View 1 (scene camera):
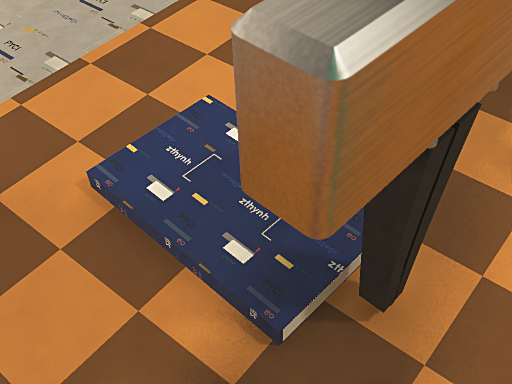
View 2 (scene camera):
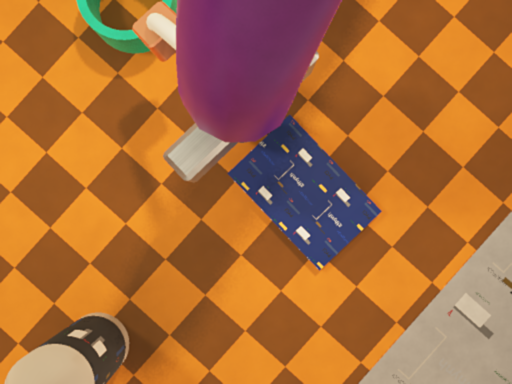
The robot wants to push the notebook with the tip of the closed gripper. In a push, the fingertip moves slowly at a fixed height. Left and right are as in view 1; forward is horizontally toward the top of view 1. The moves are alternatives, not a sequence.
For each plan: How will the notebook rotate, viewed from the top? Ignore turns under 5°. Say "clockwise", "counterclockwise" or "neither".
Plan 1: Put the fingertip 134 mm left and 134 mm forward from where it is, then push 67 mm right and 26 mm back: clockwise
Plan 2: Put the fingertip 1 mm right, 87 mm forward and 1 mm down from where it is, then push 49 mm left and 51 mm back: clockwise
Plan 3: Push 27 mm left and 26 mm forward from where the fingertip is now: neither
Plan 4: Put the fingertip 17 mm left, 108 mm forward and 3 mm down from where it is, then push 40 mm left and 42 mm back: neither
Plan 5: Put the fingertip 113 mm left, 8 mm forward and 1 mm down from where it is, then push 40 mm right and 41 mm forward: neither
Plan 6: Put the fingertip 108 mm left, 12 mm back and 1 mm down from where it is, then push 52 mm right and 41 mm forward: counterclockwise
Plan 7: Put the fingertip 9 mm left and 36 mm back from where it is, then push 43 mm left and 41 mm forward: clockwise
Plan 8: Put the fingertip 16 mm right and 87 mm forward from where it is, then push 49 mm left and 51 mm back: clockwise
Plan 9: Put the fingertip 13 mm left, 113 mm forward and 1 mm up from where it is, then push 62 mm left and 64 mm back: neither
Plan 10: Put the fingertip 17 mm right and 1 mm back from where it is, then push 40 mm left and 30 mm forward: neither
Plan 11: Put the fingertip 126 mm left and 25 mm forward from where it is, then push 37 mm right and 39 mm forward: clockwise
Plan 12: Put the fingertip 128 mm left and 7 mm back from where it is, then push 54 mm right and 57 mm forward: neither
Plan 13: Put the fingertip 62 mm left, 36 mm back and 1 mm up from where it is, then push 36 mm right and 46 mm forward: counterclockwise
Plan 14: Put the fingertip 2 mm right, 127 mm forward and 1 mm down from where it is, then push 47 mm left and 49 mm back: neither
